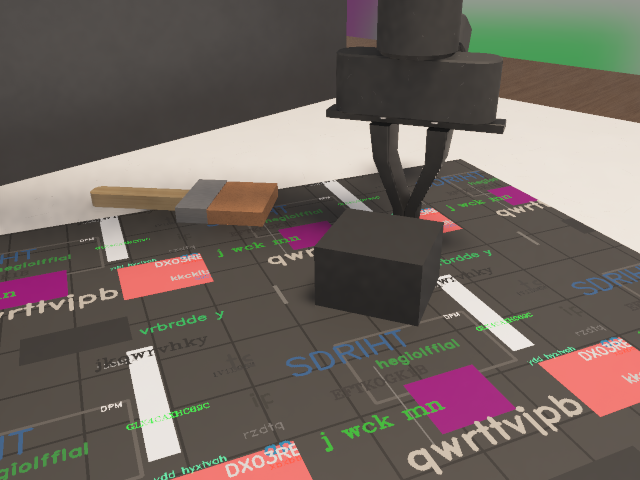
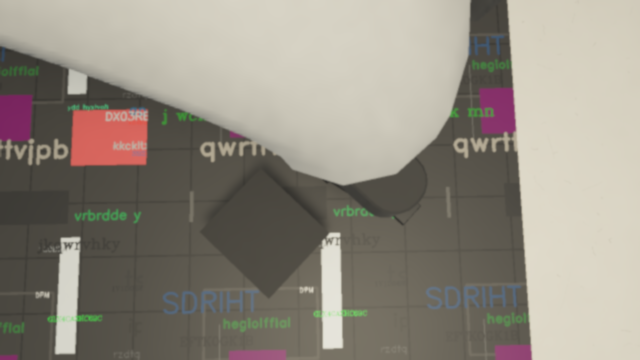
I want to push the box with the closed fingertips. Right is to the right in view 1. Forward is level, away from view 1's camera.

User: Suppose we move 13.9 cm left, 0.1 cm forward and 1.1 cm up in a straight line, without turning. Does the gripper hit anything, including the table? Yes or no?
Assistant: No
